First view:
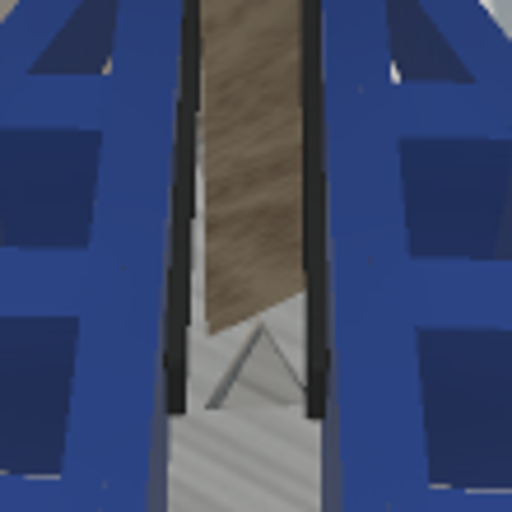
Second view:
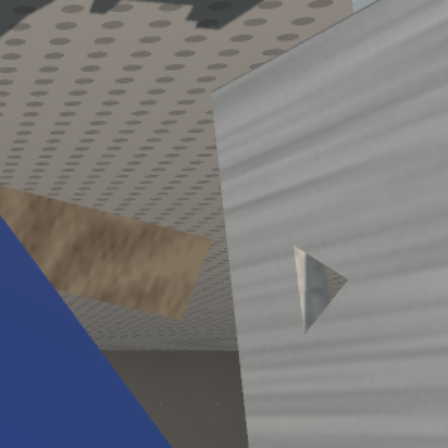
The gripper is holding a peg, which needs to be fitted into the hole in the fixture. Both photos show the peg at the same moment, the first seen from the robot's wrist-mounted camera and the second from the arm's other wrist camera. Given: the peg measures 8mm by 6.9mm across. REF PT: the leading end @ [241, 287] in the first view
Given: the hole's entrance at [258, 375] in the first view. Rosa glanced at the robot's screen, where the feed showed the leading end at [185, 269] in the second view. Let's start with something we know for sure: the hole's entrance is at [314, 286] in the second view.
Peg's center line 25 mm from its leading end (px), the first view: [243, 53]
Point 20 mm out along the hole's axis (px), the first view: [217, 252]
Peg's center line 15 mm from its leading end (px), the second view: [34, 232]
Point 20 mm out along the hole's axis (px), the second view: [111, 278]
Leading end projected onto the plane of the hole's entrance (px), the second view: [313, 274]
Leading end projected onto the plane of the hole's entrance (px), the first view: [266, 363]

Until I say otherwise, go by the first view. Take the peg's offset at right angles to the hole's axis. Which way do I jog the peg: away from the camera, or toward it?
toward

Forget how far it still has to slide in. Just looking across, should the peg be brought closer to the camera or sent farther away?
closer

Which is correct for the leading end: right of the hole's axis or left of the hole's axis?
Right

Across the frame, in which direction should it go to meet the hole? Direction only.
left

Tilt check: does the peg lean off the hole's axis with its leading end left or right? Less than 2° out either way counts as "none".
Left

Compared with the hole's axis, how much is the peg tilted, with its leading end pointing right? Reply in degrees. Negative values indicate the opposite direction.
-10

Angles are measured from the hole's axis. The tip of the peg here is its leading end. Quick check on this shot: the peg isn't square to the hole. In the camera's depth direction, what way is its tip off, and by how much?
Toward the camera, 4°

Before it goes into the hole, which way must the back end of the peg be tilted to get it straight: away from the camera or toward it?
The back end must be tilted 4° toward the camera.

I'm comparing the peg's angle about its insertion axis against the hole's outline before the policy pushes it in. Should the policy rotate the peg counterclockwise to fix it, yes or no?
No.

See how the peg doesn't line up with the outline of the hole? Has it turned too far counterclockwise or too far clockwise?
counterclockwise

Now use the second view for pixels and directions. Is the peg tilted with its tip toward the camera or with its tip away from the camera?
It's tilted 3° with its tip away from the camera.

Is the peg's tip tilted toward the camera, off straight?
No.
